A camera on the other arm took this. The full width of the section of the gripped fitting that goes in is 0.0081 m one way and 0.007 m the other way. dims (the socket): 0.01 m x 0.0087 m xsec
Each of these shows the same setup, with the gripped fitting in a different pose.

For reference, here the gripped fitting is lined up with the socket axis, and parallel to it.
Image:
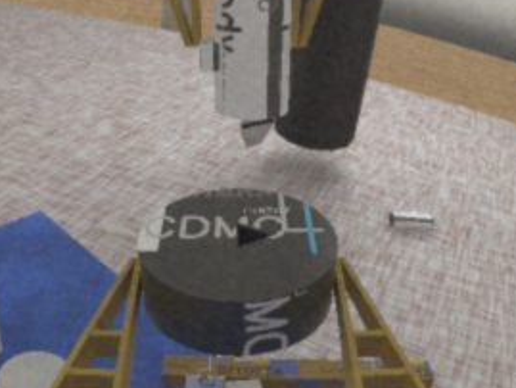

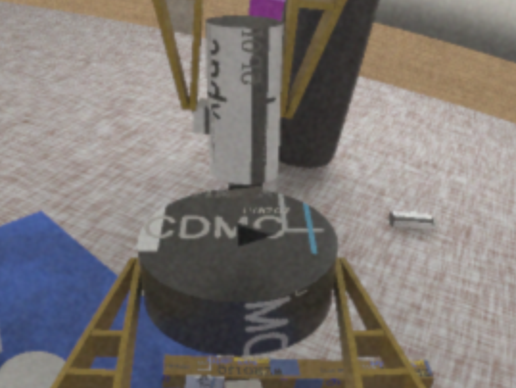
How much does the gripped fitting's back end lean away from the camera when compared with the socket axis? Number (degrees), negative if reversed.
0
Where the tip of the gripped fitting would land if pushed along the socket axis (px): (242, 234)

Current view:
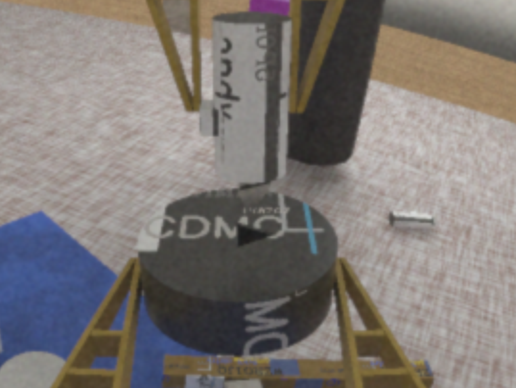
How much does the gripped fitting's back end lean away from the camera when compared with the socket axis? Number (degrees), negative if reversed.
0
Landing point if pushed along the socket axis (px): (249, 239)

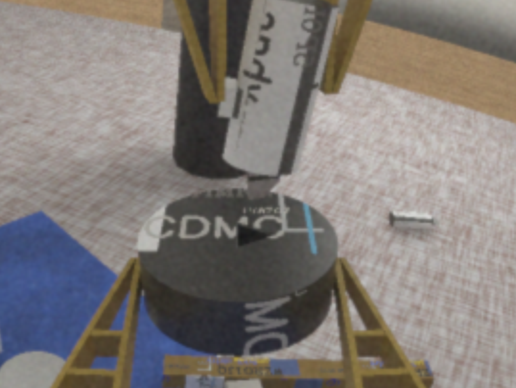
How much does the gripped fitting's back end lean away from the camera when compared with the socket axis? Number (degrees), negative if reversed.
+1
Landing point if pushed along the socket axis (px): (252, 259)

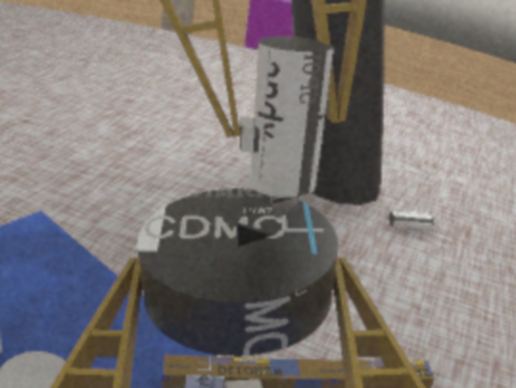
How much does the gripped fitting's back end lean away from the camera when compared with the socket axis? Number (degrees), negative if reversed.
0
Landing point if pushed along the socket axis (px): (278, 224)

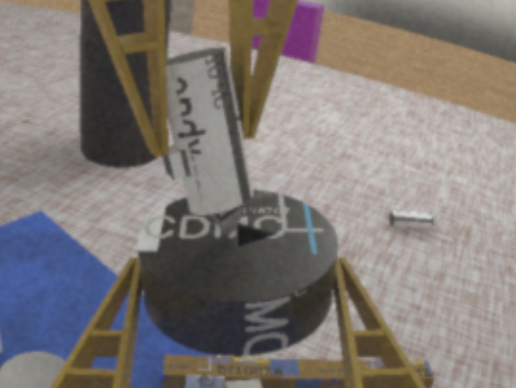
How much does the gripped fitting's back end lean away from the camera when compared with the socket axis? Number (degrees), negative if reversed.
+6
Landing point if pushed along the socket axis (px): (228, 236)

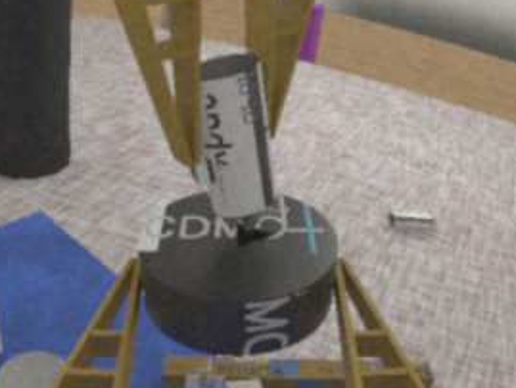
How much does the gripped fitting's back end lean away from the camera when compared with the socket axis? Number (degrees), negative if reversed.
-7
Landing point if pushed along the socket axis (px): (249, 228)

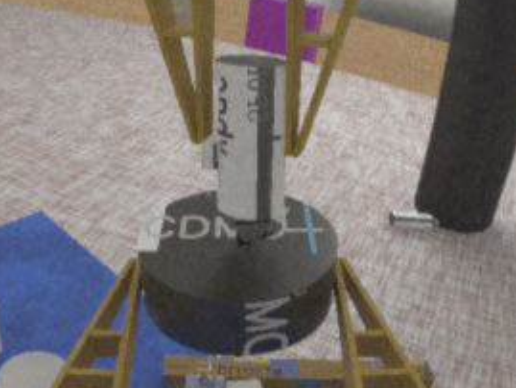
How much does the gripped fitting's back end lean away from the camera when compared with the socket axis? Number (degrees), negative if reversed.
+4
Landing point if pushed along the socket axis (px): (249, 240)
